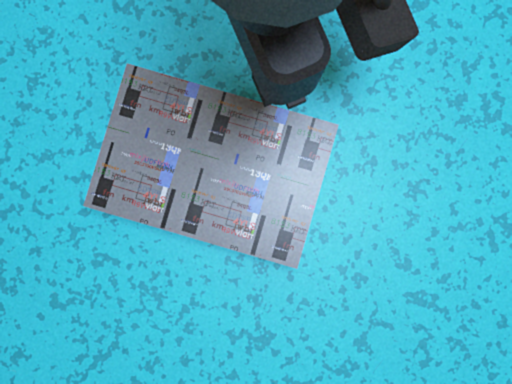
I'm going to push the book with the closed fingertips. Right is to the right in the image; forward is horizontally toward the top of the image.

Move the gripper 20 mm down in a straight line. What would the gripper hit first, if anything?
The book
